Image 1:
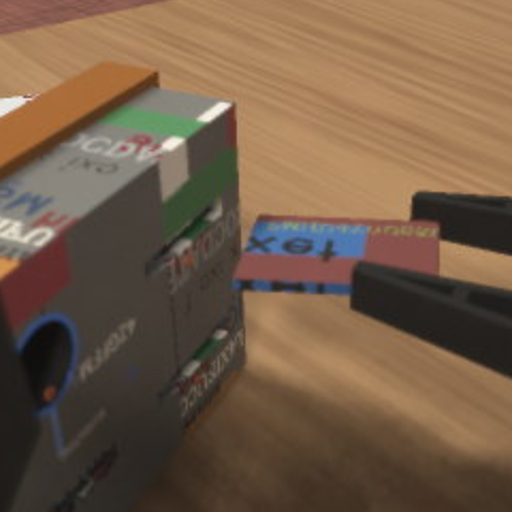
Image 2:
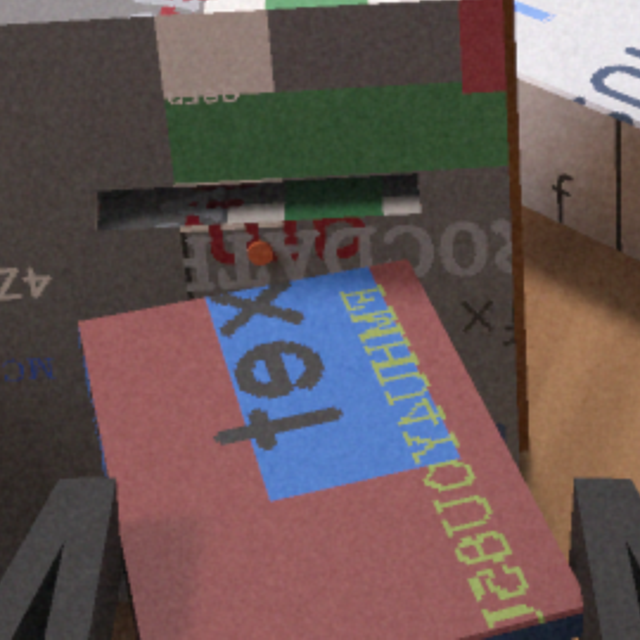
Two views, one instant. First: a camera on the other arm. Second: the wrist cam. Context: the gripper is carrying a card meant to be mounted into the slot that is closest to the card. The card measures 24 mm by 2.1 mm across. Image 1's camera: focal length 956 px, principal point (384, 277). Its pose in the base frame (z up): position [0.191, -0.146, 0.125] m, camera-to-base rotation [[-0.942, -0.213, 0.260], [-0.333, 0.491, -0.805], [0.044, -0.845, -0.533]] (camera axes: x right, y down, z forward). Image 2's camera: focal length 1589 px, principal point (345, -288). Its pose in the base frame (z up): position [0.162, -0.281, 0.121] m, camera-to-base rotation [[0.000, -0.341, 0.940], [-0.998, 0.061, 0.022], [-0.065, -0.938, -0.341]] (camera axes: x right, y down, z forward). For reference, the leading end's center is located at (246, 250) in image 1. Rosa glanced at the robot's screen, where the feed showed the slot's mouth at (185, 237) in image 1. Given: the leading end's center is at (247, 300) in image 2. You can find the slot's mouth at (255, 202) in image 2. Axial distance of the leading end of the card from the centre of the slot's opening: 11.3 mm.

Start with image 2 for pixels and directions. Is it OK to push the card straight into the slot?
No. Tilt the card's rear end 16° left and 4° away from the camera, pivoting on its leading end. Roll it 4° counterclockwise, as seen from its rear end. Then push it straight in.
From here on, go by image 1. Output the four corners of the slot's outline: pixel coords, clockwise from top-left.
(144, 264), (220, 195), (221, 213), (146, 284)
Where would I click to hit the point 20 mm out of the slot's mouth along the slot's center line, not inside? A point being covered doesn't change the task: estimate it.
(294, 261)
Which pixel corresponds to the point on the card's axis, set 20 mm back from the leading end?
(366, 255)
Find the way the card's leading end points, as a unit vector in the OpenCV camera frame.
[-1.00, -0.04, 0.04]
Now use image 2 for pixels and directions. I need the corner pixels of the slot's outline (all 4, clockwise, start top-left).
(89, 191), (418, 173), (420, 213), (95, 231)
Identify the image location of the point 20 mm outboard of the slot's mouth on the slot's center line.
(239, 392)
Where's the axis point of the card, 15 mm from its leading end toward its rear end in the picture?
(300, 449)
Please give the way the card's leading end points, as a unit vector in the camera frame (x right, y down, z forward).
[-0.28, -0.28, 0.92]
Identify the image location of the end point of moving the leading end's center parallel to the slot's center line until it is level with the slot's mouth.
(255, 200)
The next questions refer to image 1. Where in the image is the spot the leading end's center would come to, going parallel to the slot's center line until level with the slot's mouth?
(185, 236)
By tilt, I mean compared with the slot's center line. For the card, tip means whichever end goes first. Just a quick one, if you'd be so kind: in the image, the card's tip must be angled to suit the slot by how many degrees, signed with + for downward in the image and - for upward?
-10°
